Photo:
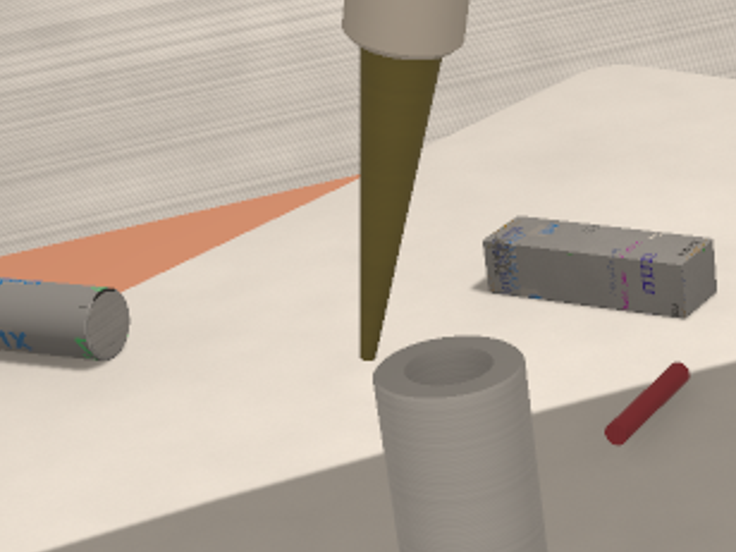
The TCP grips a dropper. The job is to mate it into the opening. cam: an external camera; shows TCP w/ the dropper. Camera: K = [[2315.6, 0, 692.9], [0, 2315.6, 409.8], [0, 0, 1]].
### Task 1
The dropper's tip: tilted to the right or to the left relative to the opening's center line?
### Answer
Left

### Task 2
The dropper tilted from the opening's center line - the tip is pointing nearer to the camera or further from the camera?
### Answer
Further

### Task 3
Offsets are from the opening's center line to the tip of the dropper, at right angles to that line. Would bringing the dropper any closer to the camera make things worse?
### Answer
No

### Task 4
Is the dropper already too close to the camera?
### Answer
No

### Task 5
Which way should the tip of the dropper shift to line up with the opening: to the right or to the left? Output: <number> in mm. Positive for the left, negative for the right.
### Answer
-11.5

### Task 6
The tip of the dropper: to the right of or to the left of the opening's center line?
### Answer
Left
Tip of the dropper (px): x=367, y=357
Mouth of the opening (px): x=448, y=366
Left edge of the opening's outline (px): x=403, y=372
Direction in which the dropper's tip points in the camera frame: [-0.16, 0.86, 0.48]
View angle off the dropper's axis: 61 deg

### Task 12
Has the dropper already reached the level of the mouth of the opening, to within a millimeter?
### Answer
Yes
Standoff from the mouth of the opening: 0.4 mm
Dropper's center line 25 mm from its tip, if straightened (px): x=343, y=199
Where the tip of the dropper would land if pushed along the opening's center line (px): x=368, y=360
